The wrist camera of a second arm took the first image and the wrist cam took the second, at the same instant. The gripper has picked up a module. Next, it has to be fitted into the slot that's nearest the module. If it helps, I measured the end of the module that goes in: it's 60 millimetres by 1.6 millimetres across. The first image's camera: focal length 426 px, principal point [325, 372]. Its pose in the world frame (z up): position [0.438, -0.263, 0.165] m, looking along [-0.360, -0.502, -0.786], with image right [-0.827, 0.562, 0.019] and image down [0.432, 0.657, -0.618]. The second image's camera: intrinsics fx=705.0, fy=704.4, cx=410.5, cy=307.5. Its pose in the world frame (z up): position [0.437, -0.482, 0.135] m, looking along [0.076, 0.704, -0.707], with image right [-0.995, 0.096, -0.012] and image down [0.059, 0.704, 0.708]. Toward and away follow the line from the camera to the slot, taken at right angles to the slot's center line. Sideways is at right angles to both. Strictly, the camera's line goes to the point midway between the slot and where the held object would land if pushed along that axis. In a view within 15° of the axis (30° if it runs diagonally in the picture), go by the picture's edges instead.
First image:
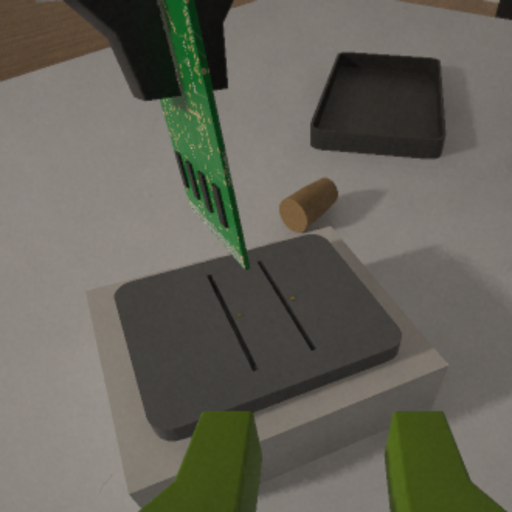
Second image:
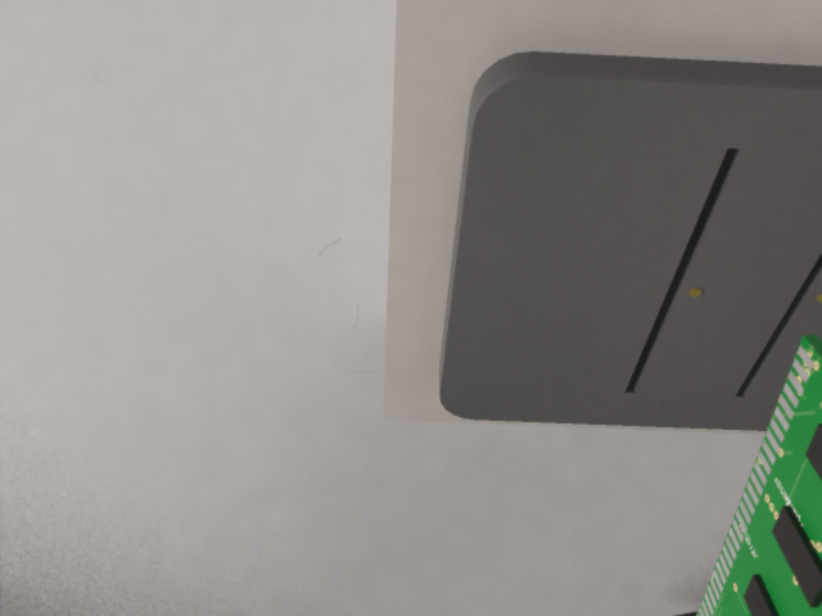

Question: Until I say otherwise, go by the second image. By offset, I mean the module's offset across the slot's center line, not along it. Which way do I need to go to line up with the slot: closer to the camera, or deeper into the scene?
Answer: Closer to the camera.
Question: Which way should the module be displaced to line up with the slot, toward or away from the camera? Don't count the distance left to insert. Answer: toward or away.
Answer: toward
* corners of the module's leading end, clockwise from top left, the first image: [190, 208], [195, 207], [249, 267], [244, 269]
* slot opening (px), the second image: [674, 290]
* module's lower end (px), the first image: [216, 234]
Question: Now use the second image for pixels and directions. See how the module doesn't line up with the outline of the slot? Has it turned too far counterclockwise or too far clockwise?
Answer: counterclockwise
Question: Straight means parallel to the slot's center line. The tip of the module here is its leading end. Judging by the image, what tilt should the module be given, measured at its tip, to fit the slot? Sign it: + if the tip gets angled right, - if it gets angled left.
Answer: 5°
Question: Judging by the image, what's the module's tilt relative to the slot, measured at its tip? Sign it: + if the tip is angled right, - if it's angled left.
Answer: -5°
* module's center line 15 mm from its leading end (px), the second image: [789, 591]
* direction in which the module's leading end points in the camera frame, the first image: [0.07, 0.74, 0.66]
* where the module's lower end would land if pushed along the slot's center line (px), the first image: [234, 322]
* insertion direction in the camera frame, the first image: [-0.02, 0.62, 0.79]
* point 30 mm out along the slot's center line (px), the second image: [722, 424]
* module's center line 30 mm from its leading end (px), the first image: [190, 133]
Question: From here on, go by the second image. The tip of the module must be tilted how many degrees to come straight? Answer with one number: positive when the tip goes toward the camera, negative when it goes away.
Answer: +10°
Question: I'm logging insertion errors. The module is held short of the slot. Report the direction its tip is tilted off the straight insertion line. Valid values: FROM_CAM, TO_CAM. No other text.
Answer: FROM_CAM
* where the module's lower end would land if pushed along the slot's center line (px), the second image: [673, 302]
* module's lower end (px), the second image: [744, 500]
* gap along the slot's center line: 41.3 mm
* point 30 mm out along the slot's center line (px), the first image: [216, 257]
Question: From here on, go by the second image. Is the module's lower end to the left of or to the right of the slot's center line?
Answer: left
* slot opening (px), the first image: [230, 318]
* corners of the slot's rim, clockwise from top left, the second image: [727, 150], [741, 150], [635, 391], [625, 391]
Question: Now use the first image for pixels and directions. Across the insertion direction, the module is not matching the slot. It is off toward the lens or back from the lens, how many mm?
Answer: Toward the lens, 2.8 mm.
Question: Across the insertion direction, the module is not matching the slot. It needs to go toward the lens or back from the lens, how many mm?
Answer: Back from the lens, 2.8 mm.
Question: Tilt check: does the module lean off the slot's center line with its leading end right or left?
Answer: right
